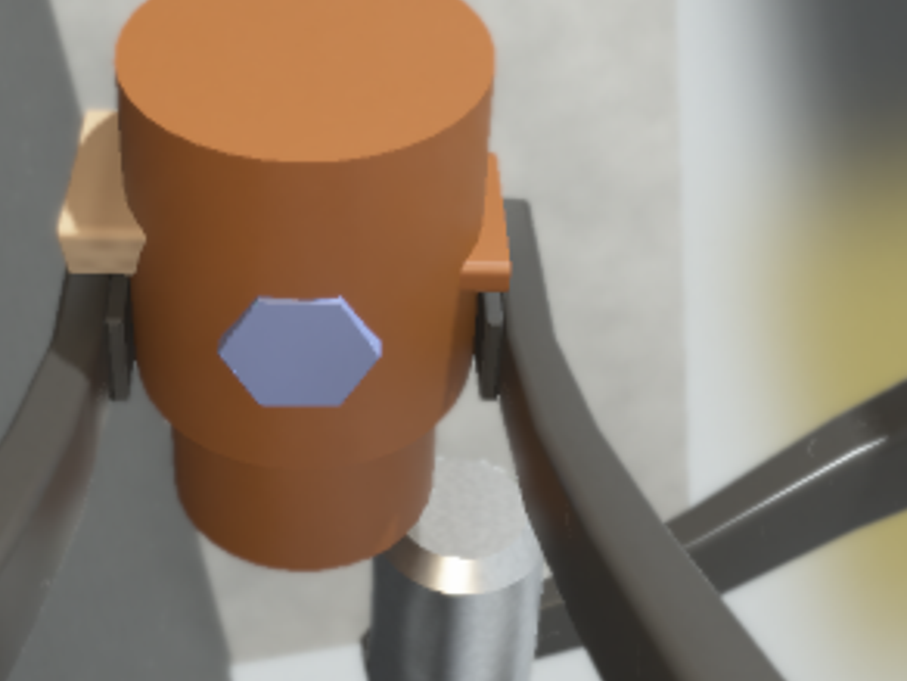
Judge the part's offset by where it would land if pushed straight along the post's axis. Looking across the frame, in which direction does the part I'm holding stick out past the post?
To the left.
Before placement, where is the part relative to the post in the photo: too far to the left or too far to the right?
It's too far to the left.
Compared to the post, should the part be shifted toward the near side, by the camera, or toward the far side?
Toward the far side, 4.7 mm.
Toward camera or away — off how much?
4.7 mm toward the camera.
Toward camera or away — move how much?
4.7 mm away from the camera.
